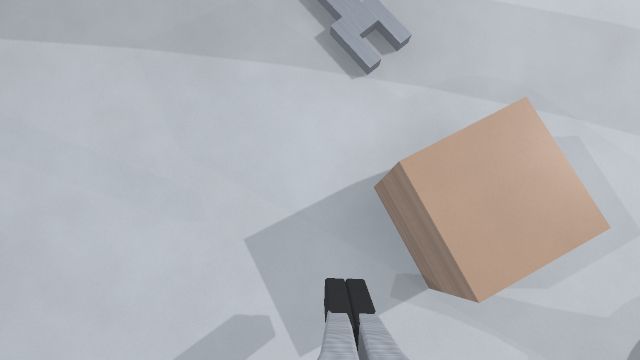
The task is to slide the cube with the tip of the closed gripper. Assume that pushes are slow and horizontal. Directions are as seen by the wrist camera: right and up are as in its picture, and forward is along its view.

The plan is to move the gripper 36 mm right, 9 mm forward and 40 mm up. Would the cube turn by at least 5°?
Yes

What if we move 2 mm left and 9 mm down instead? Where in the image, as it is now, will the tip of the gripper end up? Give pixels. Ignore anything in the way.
(338, 314)

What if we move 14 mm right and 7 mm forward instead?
(378, 287)
